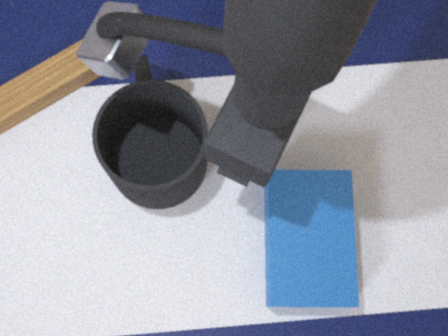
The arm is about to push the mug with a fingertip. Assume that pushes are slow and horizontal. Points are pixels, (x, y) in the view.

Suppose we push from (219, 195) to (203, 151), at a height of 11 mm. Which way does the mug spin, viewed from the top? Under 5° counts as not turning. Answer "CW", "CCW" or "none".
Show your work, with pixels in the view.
In the view, it goes mostly up.
The center of mass is at (154, 144). Projected to the push's height, it's at (156, 151).
The push's line passes right of the center of mass.
Pushing up, right of the center of mass, turns it counterclockwise.
Answer: CCW
